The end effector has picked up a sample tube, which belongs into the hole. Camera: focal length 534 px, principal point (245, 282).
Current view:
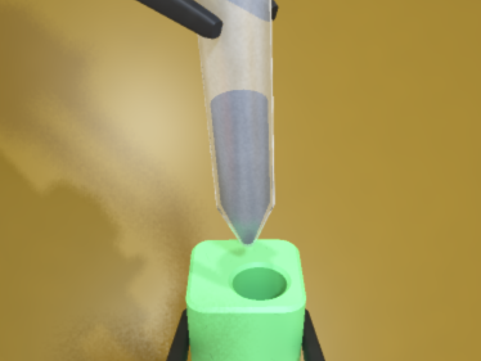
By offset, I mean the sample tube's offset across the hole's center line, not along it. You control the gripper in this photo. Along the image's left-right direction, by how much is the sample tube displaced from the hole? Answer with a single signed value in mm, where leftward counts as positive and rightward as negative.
+3.6 mm
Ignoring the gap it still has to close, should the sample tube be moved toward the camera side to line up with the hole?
Yes
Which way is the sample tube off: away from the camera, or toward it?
away
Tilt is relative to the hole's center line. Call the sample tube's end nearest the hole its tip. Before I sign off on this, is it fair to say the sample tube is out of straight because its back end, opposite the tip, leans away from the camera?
No
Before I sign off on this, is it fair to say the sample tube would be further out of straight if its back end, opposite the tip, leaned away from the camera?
No
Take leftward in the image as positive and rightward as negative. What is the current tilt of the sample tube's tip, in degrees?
-3°
